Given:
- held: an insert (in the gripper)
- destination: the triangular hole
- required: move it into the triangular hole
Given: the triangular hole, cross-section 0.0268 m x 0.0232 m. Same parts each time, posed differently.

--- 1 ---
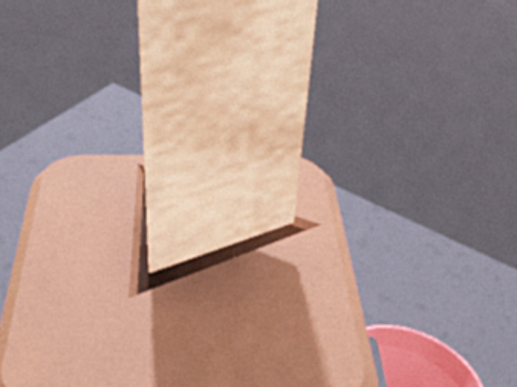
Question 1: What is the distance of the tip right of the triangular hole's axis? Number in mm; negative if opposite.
0
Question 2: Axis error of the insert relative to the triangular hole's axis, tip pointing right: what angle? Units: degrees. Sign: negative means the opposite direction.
0
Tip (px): (197,223)

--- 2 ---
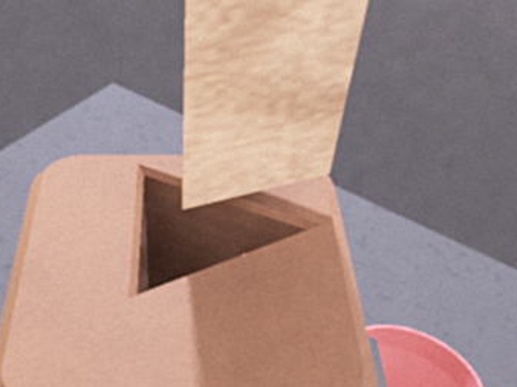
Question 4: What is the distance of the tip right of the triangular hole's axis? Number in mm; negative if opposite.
6
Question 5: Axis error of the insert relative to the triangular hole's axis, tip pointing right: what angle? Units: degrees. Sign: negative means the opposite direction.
-1
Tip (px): (240,161)

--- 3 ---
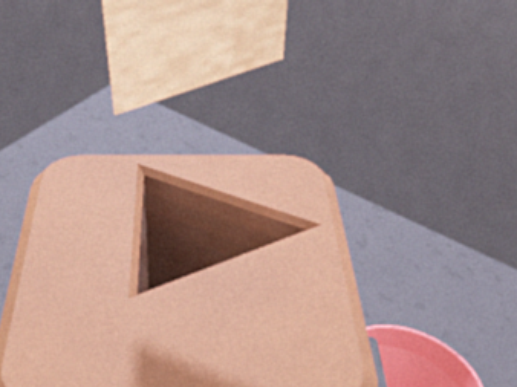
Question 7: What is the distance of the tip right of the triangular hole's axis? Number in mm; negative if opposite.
-3
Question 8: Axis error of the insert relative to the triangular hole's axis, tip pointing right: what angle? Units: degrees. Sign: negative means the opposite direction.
2
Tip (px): (173,61)

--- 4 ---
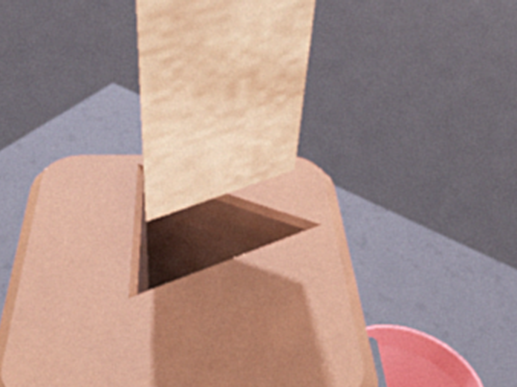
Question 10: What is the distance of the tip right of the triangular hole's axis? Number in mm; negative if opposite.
0
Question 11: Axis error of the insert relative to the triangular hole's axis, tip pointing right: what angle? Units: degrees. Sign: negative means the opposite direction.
0
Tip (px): (197,169)

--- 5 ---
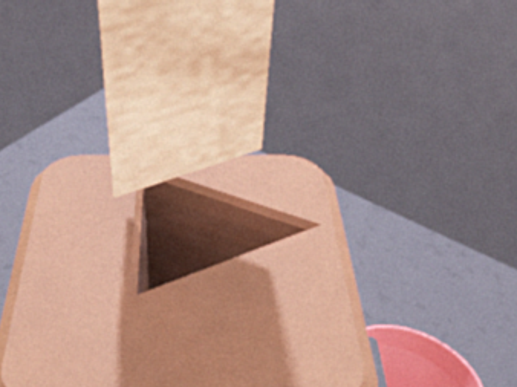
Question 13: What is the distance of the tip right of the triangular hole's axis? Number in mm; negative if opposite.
-4
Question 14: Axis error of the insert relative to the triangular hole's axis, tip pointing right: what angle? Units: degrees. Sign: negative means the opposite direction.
0
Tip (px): (166,148)

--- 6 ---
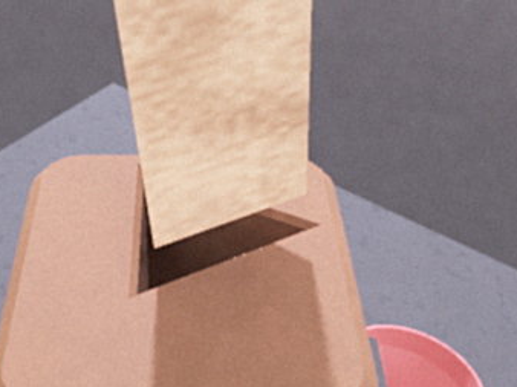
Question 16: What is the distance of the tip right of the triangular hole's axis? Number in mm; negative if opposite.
2
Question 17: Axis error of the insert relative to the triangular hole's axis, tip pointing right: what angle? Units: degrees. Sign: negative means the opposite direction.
6
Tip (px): (211,194)

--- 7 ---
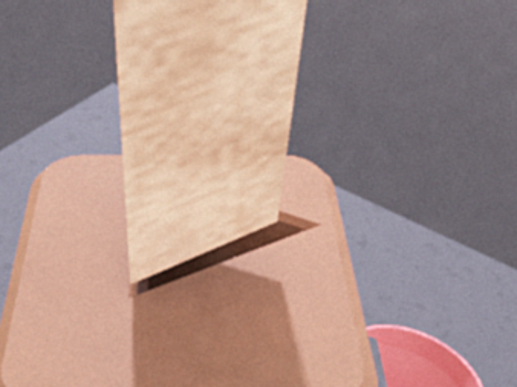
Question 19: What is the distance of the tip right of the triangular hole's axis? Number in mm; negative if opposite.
-2
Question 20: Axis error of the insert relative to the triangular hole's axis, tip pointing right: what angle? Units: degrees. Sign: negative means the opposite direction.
-1
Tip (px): (179,222)

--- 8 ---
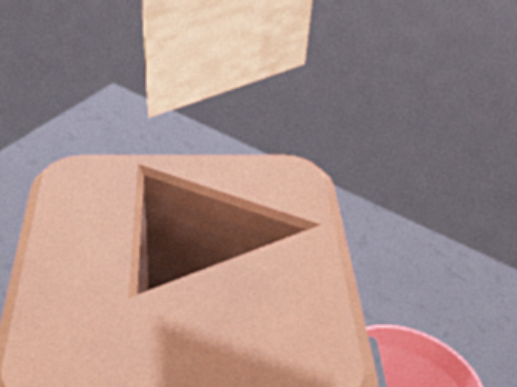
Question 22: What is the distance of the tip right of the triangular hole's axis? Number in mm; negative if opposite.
0
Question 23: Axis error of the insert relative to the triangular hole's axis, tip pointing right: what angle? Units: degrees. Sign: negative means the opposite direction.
0
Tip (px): (199,66)
